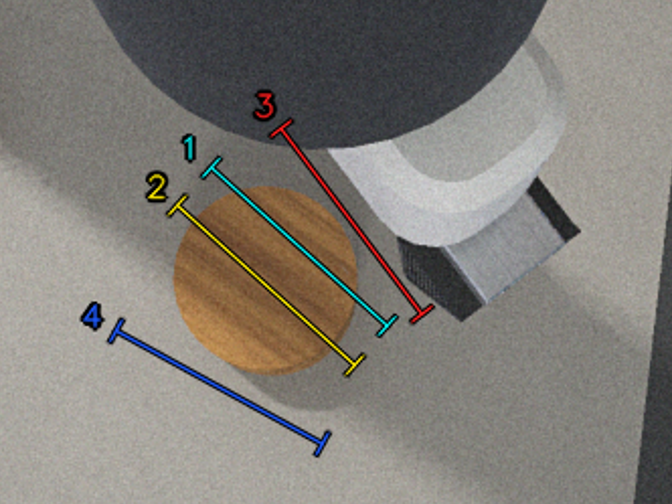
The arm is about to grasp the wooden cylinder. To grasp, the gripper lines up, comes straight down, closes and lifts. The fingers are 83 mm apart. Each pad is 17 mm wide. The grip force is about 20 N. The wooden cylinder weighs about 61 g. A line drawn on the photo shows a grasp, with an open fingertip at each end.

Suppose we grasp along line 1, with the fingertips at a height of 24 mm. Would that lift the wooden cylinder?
Yes.
